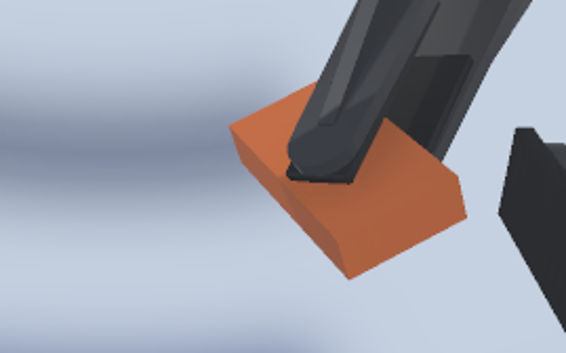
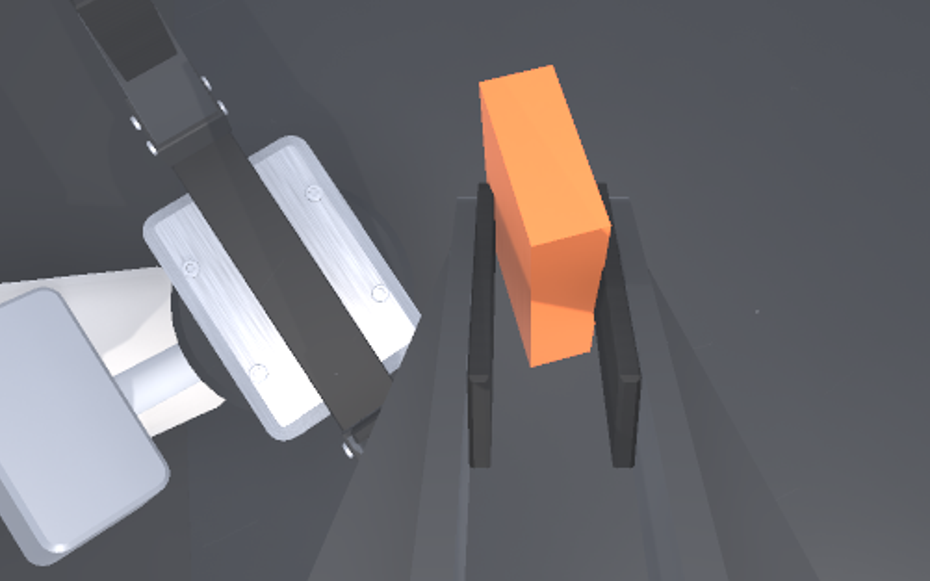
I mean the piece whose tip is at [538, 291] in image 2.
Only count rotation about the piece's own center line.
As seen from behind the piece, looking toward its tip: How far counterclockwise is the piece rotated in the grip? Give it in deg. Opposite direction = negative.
16
